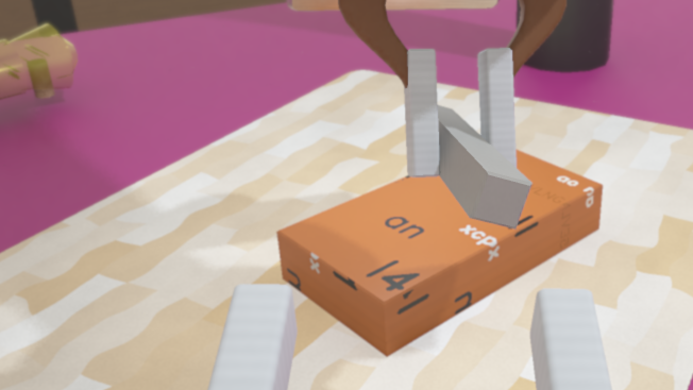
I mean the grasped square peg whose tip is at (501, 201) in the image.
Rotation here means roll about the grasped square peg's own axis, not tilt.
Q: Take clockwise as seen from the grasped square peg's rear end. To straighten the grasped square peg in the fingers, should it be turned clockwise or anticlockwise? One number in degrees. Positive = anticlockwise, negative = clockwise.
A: -17

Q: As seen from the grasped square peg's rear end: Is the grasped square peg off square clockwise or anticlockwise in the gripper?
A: anticlockwise

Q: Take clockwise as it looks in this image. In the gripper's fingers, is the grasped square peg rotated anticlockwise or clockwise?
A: clockwise
